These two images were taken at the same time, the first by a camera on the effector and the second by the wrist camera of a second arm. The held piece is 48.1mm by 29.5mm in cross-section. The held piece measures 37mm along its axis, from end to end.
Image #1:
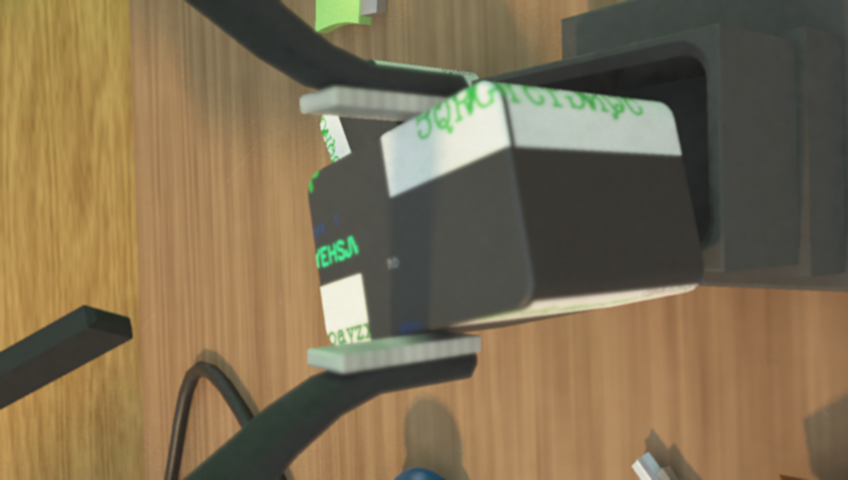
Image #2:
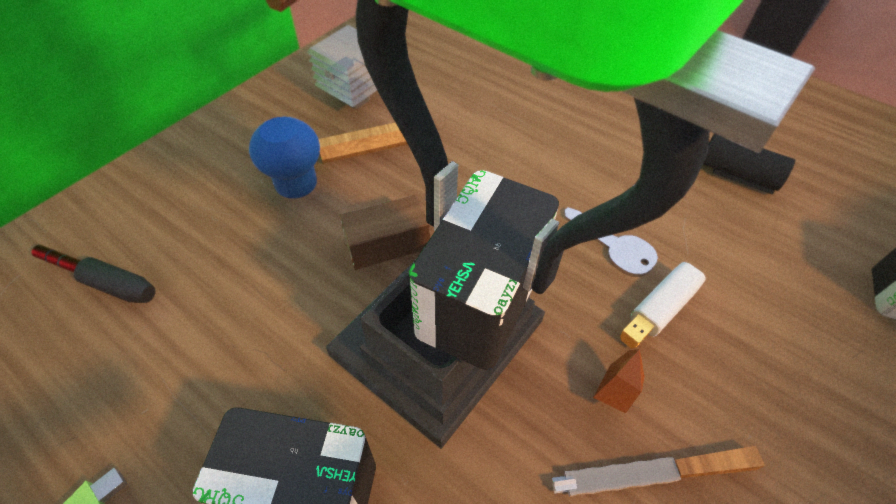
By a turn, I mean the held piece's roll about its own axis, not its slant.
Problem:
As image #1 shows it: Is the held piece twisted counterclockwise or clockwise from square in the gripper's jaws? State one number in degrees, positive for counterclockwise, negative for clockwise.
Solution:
+12.0
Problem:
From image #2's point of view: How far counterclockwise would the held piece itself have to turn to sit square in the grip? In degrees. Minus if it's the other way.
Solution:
-12.0
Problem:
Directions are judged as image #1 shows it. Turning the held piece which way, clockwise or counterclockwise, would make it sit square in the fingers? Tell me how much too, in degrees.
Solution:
Clockwise, 12.0°
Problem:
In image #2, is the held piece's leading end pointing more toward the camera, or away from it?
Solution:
Away
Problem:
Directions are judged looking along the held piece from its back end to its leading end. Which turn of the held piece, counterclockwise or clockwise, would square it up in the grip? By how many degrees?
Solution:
Clockwise, 12.0°
